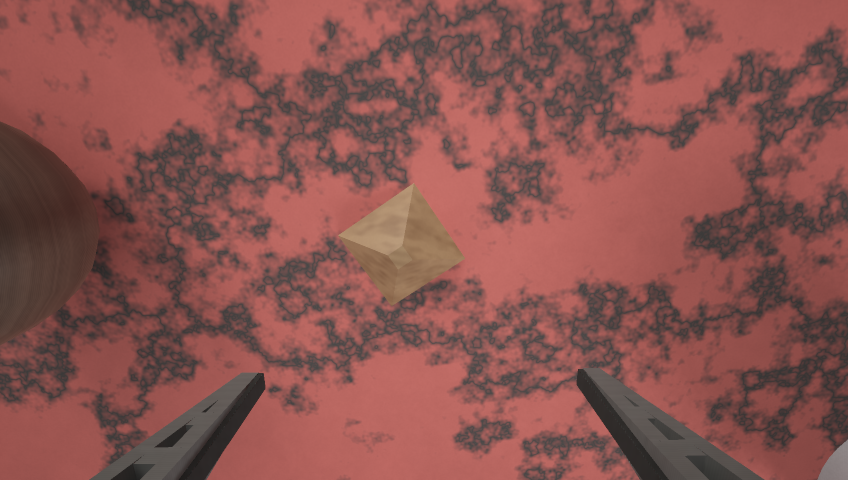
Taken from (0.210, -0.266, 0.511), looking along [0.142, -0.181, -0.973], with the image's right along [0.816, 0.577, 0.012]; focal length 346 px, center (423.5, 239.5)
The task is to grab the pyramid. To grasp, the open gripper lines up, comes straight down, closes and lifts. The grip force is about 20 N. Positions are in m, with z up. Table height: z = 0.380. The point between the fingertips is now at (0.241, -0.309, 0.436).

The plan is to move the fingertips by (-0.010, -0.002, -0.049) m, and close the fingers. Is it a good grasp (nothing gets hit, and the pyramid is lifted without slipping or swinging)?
No
